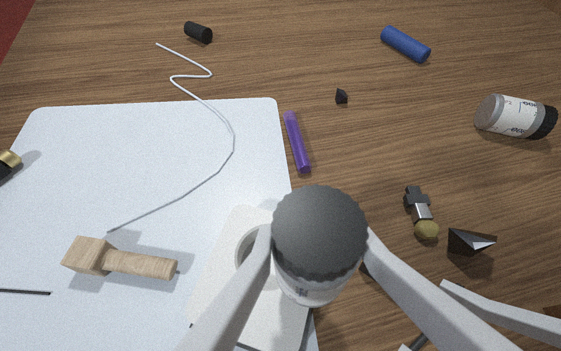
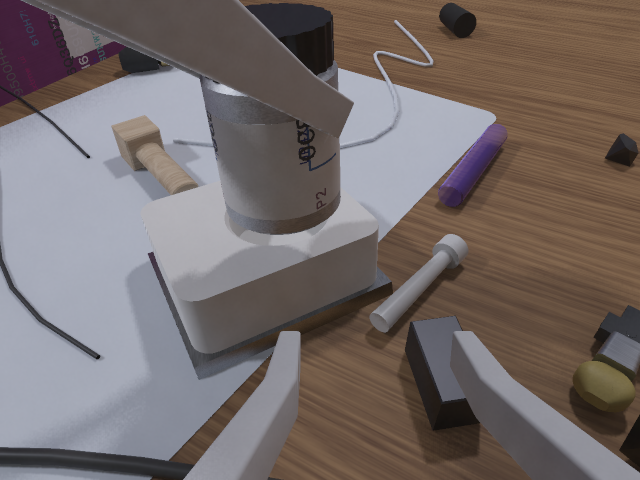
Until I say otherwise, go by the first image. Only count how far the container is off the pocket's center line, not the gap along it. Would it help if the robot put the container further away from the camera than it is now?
Yes
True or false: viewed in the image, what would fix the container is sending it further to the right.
False
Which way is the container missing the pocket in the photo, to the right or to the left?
It's missing it to the right.
